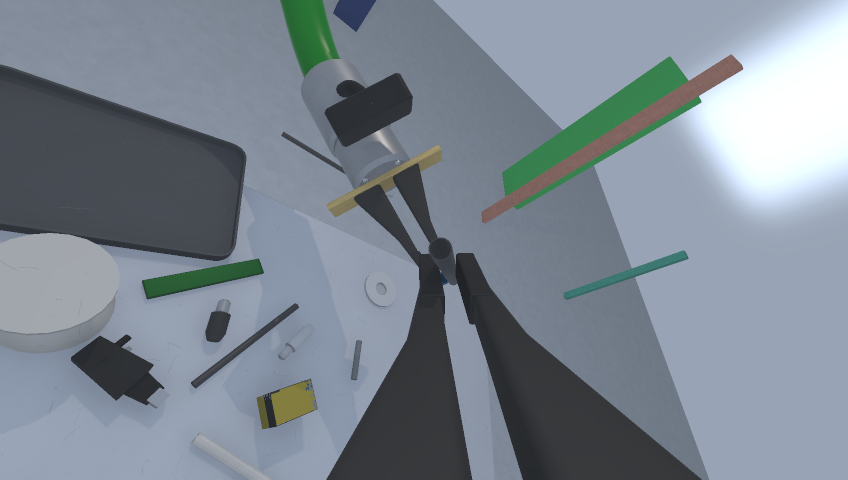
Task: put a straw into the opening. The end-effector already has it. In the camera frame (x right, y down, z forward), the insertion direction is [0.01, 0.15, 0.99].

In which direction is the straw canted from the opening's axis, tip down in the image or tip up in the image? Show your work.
Tip at (453, 279)
50 mm back along its center line: (450, 271)
If it were straight, that would be at (461, 276)
The difference has a component of 4.3 px up in the image
At about 2.04 px/mm, that's 4.3 / 2.04 = 2.1 mm
Its tail end leans asin(2.1 / 50) = 2° that way, so its tip points down in the image
Final answer: down
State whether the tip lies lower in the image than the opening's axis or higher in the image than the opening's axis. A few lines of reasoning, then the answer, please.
Tip at (453, 279), opening at (443, 278)
Gap along the axis ≈ 56.3 mm
Pushed straight in, it lands at (447, 282)
Its miss has a component of 4.1 px down in the image
Scale that way ≈ 1.25 px/mm
Offset = 4.1 / 1.25 = 3.3 mm
Final answer: lower
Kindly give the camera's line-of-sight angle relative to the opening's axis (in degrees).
4
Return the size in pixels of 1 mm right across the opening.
1.2
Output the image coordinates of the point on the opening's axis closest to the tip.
(448, 274)
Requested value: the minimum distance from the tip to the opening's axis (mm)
4.4
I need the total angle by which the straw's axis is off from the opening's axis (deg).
7
